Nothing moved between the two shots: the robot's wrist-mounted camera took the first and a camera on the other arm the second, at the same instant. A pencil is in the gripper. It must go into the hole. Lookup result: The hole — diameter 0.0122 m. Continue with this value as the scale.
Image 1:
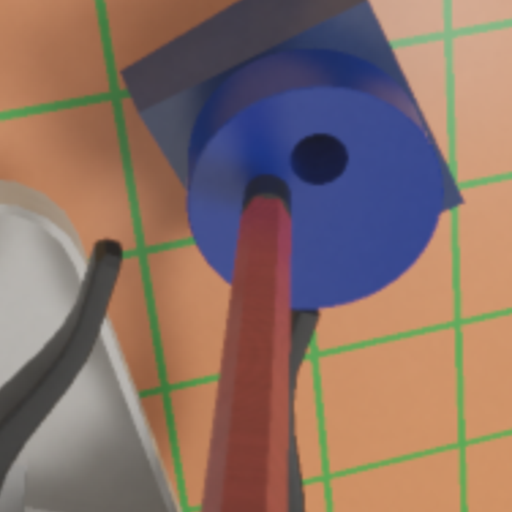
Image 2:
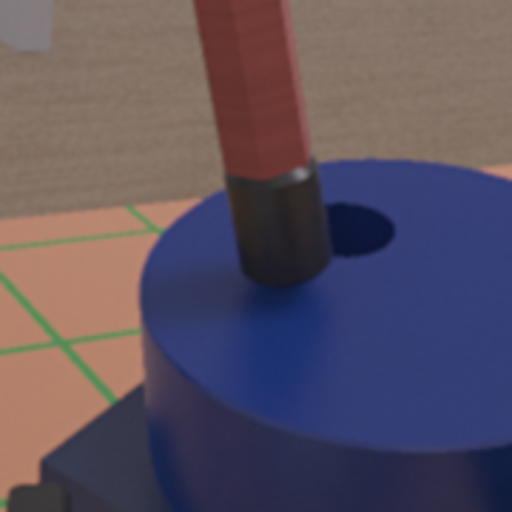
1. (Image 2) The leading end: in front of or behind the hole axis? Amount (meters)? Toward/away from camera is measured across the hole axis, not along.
0.0114 m in front

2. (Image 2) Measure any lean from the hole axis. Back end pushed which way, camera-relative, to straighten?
Toward the camera.

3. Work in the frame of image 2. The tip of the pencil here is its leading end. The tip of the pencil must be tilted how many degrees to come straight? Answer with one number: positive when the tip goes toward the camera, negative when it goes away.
-5°
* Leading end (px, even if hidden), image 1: (267, 194)
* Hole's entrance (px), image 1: (319, 159)
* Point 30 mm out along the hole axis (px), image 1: (336, 234)
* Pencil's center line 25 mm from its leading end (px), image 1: (264, 242)
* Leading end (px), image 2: (287, 269)
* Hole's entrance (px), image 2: (342, 229)
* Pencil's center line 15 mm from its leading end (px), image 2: (265, 144)
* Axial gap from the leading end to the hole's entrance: 0.0019 m
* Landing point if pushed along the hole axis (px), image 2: (287, 283)
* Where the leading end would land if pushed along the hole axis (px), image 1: (267, 190)
